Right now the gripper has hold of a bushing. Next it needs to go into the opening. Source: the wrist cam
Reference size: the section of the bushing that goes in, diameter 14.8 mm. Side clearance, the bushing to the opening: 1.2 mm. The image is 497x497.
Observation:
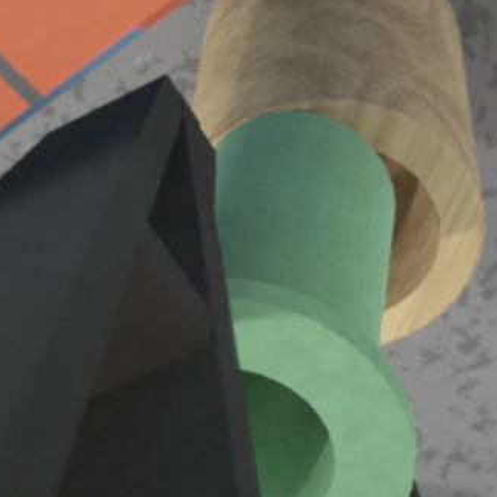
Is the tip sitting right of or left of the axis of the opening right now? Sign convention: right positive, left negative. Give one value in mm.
-2.6

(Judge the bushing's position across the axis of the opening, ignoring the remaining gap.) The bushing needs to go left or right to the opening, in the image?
Right

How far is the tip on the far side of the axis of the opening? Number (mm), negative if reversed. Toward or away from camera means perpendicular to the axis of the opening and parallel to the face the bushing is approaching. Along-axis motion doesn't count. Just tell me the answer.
-3.9

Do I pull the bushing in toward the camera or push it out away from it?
Push it out away from the camera, 3.9 mm.

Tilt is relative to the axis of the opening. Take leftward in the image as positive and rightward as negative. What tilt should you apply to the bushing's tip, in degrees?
5°

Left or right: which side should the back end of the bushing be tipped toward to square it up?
Right

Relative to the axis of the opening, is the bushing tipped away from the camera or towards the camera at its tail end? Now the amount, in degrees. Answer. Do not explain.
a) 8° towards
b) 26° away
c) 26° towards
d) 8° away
a

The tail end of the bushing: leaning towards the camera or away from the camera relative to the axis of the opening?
towards

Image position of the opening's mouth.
[328, 237]

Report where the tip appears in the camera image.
[295, 204]

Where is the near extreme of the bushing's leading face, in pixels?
[298, 111]

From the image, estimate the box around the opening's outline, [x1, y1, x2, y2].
[217, 142, 440, 323]

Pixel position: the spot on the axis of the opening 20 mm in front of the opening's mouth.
[325, 418]

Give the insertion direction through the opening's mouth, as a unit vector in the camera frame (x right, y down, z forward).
[0.04, -0.62, 0.78]

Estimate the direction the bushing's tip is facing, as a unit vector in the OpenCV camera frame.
[0.12, -0.50, 0.86]

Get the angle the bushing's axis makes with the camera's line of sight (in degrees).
27°

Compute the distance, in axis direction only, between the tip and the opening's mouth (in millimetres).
1.4 mm

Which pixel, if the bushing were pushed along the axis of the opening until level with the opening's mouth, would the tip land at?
[295, 193]

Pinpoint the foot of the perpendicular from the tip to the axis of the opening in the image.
[328, 248]
